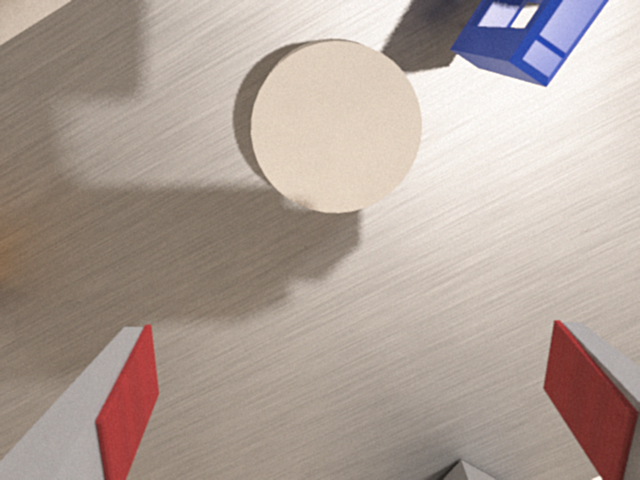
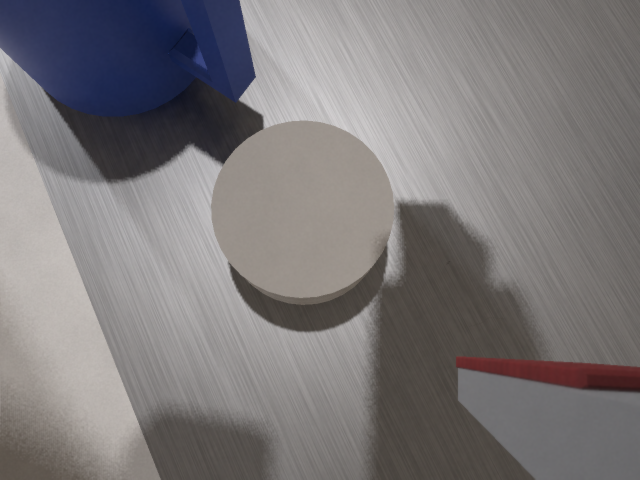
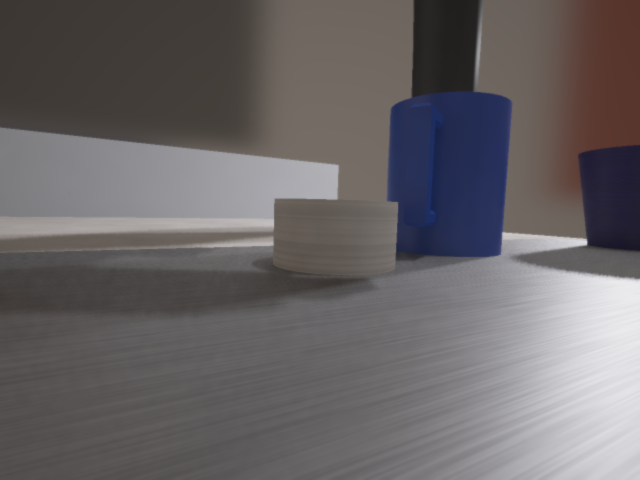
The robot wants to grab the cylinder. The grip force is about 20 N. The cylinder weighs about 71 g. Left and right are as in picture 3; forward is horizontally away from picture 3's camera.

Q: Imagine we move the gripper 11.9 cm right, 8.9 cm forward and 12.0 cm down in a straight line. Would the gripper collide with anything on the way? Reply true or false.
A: true
